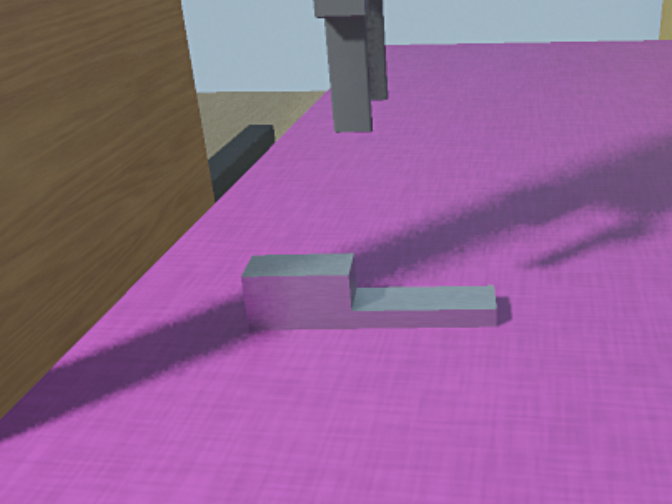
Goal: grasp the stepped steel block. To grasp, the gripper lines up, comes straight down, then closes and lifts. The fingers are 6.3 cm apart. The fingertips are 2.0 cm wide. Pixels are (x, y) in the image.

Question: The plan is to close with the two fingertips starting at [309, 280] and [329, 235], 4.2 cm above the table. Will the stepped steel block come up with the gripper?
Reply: No.
